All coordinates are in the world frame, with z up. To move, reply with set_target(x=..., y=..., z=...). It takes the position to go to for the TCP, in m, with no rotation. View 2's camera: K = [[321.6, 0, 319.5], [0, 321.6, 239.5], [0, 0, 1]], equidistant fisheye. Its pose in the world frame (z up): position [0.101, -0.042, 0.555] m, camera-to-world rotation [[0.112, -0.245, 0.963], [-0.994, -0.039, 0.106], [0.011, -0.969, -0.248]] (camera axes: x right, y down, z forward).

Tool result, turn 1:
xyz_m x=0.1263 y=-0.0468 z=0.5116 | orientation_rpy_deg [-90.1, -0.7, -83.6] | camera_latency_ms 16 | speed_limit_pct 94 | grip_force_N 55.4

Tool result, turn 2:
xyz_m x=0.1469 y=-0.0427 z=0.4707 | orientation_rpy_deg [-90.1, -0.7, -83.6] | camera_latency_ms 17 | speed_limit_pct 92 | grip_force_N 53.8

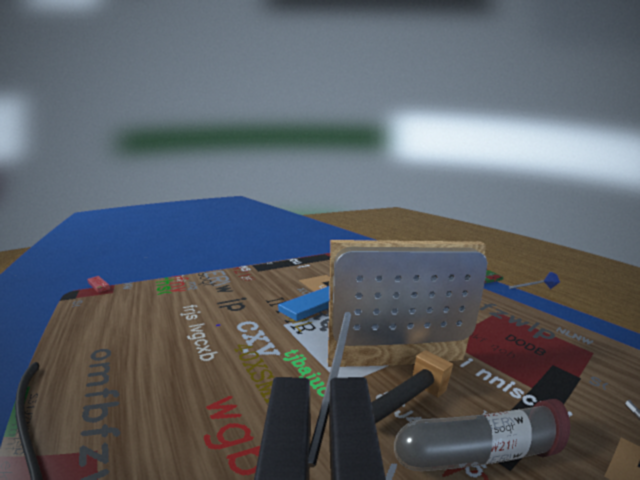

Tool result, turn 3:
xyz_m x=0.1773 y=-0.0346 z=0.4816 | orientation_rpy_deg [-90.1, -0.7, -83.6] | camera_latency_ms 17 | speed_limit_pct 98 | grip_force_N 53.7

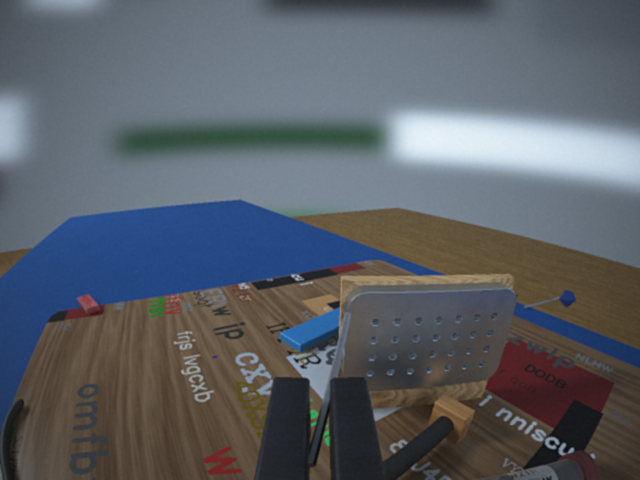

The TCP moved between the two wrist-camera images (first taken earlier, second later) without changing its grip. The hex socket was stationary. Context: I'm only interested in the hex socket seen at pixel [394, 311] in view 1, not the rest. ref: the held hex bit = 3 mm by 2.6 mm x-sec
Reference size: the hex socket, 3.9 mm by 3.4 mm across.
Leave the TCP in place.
set_target(x=0.1773, y=-0.0346, z=0.4816)

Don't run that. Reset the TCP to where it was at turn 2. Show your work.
Now at x=0.1773 y=-0.0346 z=0.4816
Move by x=-0.0304 y=-0.0081 z=-0.0109
x: 0.1773 - 0.0304 = 0.1469
y: -0.0346 - 0.0081 = -0.0427
z: 0.4816 - 0.0109 = 0.4707
Answer: set_target(x=0.1469, y=-0.0427, z=0.4707)
